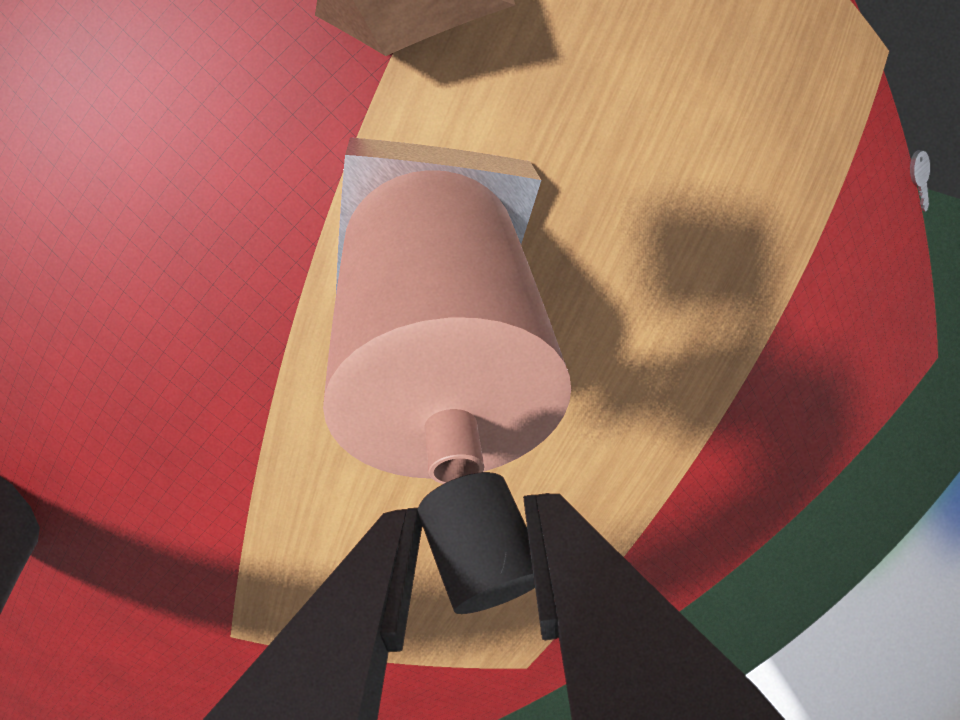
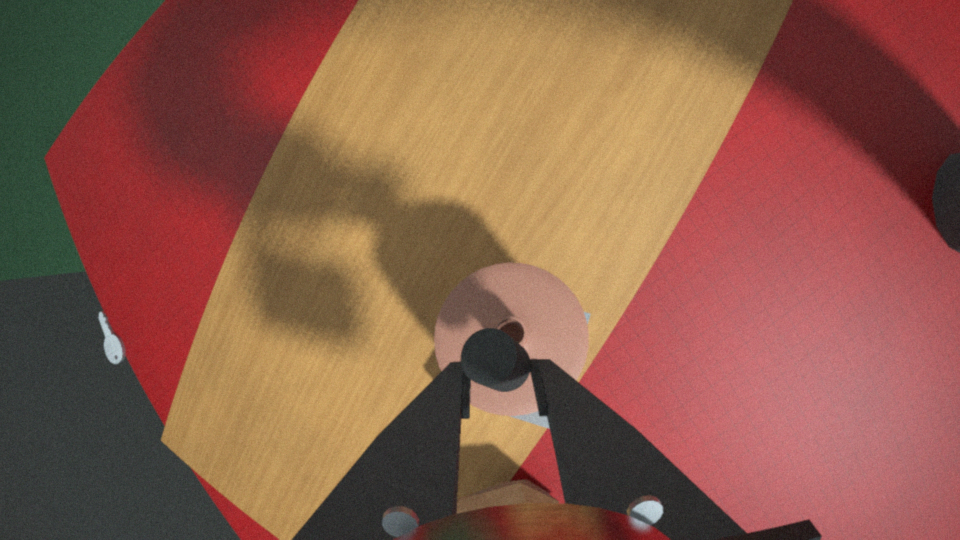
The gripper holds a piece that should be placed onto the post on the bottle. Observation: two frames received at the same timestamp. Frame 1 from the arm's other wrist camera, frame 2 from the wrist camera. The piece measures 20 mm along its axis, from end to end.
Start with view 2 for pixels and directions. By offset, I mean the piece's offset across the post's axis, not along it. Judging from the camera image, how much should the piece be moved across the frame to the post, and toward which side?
1 mm toward the right
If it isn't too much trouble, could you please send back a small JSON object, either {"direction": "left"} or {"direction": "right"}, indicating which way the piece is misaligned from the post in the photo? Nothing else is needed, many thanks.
{"direction": "left"}
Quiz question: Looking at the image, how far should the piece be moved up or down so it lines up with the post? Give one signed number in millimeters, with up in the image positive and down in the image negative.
+13 mm
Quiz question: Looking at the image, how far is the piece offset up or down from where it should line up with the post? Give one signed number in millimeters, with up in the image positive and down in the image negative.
-13 mm
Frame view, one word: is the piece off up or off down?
down
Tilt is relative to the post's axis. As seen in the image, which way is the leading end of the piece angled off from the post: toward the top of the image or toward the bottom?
bottom
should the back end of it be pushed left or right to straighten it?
right
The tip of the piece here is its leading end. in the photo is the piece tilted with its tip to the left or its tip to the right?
right
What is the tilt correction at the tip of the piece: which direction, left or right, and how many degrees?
Left, 12.6°
